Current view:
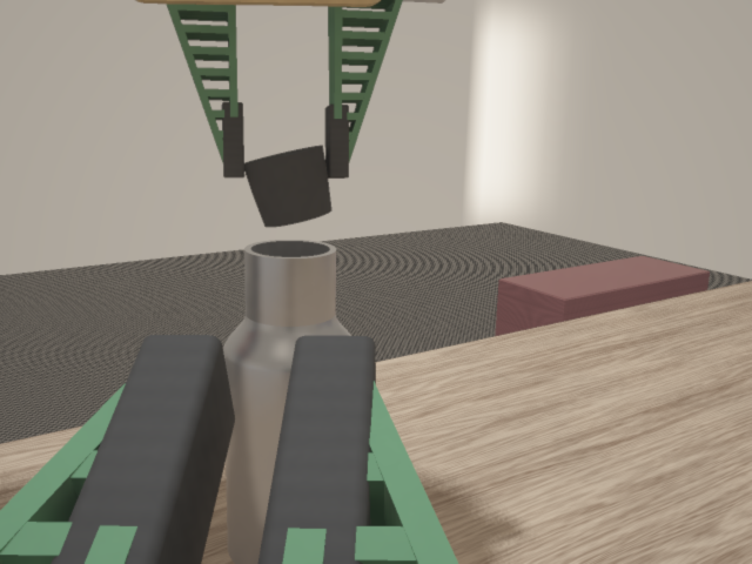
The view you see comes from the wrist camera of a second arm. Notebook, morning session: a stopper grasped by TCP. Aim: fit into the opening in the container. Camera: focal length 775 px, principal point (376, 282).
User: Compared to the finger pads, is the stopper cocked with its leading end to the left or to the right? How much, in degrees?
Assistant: right, 13.6°
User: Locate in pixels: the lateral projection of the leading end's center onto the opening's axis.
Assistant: (290, 219)
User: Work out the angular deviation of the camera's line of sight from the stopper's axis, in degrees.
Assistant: 82.3°
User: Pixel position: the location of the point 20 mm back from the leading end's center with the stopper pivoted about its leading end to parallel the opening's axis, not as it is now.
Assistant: (298, 164)
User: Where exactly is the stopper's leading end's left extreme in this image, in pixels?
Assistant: (264, 226)
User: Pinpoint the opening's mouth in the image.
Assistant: (290, 248)
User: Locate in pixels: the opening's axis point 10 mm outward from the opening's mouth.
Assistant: (290, 222)
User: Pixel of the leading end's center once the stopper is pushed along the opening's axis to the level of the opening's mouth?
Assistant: (298, 246)
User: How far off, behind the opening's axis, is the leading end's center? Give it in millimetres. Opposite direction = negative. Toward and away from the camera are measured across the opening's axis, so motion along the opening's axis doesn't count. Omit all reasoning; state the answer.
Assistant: +3.0
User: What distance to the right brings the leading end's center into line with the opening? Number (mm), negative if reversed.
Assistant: -2.8
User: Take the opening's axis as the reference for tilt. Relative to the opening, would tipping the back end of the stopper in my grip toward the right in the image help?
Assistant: Yes
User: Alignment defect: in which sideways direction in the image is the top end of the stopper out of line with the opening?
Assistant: Left
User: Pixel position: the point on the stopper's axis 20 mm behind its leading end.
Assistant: (285, 165)
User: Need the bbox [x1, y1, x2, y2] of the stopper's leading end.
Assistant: [264, 209, 332, 227]
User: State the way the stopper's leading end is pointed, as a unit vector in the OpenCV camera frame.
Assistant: [0.22, 0.95, 0.23]
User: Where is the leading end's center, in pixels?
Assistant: (298, 218)
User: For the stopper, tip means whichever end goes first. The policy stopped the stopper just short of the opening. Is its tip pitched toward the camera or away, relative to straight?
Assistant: Its tip is pitched toward the camera.
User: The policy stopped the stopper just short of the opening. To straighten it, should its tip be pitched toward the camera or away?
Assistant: Its tip should be pitched away from the camera.
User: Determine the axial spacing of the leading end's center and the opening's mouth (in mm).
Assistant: 11.0 mm
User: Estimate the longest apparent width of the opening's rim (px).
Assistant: 79 px
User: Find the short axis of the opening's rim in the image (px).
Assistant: 17 px
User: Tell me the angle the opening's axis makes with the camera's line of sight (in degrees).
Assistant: 77.9°
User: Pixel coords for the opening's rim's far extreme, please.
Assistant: (290, 240)
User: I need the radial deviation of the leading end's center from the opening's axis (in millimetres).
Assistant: 4.1 mm
